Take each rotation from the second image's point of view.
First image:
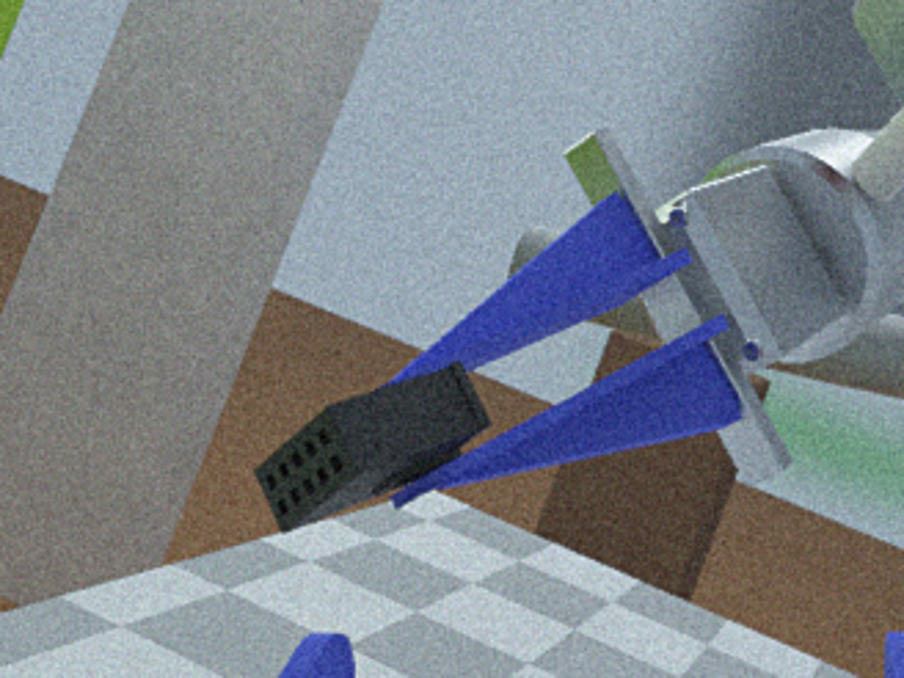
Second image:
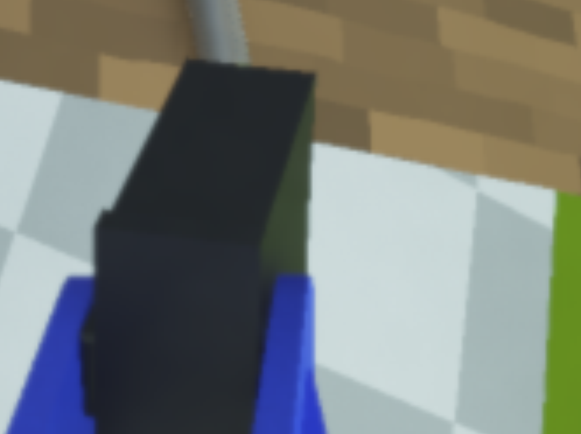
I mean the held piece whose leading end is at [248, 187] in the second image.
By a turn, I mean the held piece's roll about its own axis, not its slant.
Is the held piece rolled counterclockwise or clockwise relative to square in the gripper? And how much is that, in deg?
Clockwise, 3.7°
